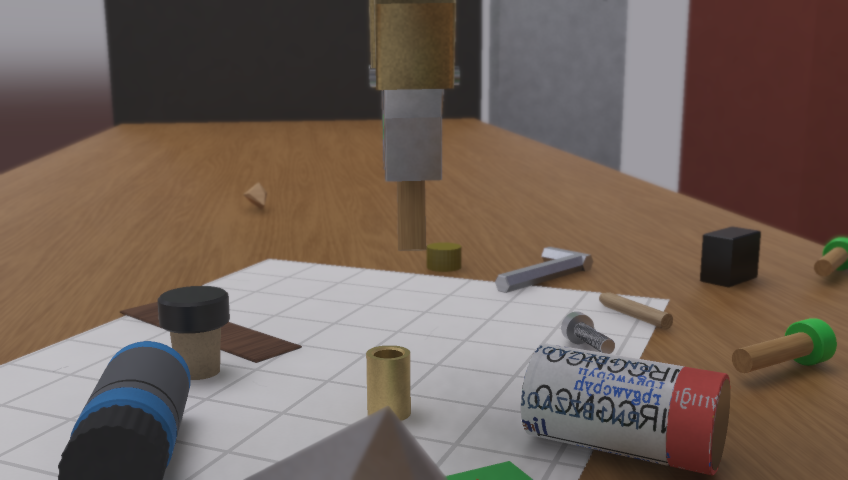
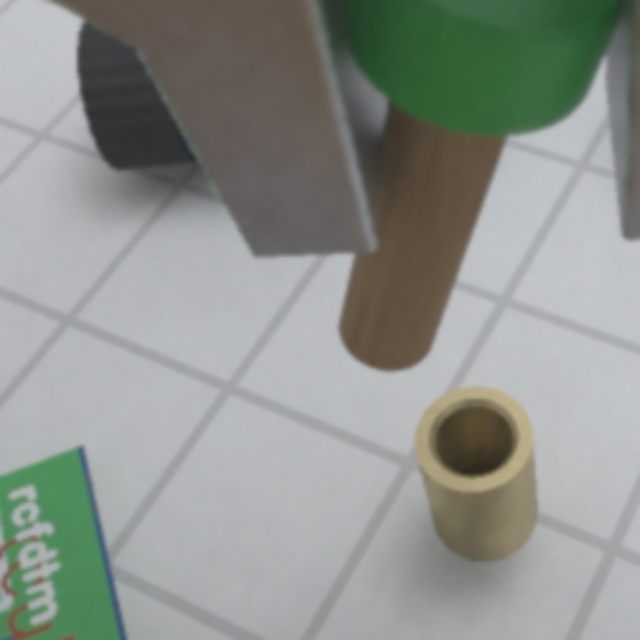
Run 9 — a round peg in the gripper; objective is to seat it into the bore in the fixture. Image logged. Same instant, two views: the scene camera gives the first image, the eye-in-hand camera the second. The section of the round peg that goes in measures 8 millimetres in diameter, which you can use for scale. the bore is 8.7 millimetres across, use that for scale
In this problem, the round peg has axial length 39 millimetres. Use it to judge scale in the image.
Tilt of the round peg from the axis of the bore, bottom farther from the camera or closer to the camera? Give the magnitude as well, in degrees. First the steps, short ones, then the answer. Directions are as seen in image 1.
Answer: If it were straight, the round peg would be seen about 77° from end-on
It's seen about 94° from end-on
Its top leans 94 - 77 = 17° farther from the camera, so its bottom points closer to the camera
So: closer, 17 degrees
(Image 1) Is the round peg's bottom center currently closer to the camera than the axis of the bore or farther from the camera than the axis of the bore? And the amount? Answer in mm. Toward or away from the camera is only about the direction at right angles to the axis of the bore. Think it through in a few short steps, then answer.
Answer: Image 1: bottom at [412, 250], bore at [388, 352]
Image 2: bottom at [386, 330], bore at [473, 437]
Let g be the gap along the axis, d the offset away from image 1's camera, and s the offset to the right in image 1
s ≈ 7.2 mm
In image 1 it looks 28.6 mm out along the axis: 0.94 g + 0.34 d - 0.01 s = 28.6
In image 2 it looks -5.7 mm across the axis (right is positive): 0.99 d - 0.17 s = -5.7
Solving: g = 32.1 mm, d = -4.5 mm
So: closer, 4.5 mm
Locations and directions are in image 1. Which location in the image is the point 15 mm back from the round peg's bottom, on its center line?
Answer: [411, 197]
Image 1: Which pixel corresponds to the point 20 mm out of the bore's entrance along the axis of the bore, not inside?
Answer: [387, 287]
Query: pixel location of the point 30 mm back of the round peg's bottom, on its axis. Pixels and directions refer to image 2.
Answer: [464, 65]
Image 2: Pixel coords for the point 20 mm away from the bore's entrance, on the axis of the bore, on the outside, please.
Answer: [457, 336]
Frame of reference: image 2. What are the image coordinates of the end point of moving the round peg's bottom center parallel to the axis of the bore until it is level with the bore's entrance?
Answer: [428, 497]
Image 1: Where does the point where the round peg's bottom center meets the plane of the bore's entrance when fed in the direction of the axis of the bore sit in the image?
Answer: [412, 357]
